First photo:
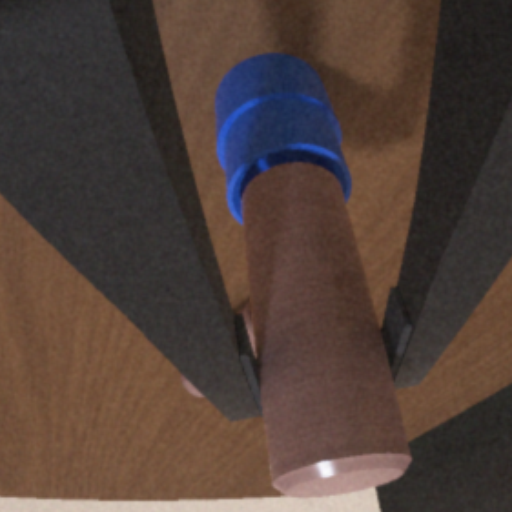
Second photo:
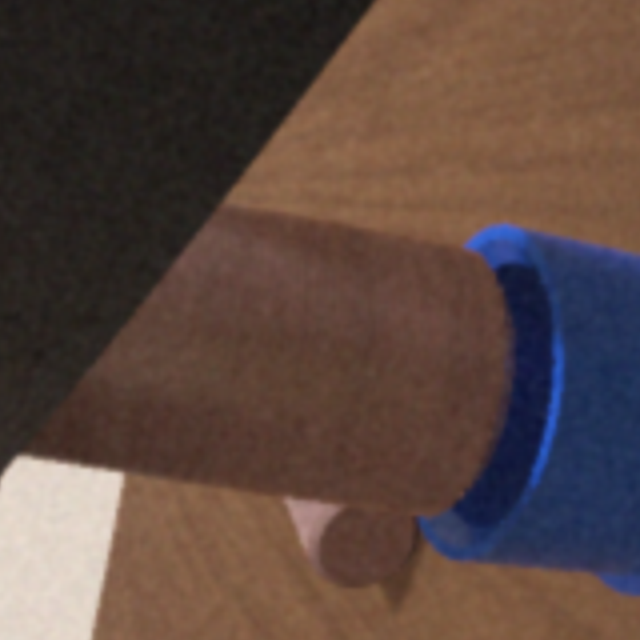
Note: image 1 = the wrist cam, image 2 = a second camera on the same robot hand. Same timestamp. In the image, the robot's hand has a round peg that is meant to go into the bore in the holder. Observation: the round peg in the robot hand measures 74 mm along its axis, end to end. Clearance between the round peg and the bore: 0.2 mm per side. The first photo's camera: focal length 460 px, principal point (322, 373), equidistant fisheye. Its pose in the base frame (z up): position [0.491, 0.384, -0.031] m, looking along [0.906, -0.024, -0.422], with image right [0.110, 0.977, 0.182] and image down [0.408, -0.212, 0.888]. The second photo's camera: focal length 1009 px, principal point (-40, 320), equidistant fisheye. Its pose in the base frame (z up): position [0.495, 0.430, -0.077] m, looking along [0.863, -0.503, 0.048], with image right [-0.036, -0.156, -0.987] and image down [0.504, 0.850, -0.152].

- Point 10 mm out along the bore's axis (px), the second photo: (385, 377)
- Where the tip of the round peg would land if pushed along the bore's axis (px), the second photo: (480, 388)
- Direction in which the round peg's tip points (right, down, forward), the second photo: [0.98, 0.16, -0.07]
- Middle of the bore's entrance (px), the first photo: (290, 193)
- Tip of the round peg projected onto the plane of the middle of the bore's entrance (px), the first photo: (290, 190)
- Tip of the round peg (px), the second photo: (461, 385)
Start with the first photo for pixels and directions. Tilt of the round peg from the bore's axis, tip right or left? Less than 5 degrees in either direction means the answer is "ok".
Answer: ok
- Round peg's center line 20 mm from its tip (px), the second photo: (269, 353)
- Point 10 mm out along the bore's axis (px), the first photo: (295, 219)
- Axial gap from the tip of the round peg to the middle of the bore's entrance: 2 mm
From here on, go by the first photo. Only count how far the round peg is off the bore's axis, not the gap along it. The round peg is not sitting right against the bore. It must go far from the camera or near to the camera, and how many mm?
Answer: Far from the camera, by 1 mm.
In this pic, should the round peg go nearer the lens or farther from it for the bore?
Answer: Farther
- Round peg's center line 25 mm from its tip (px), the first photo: (305, 270)
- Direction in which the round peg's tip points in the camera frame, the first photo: [-0.16, -0.90, 0.41]
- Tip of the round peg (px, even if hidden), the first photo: (291, 196)
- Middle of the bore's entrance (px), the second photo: (475, 391)
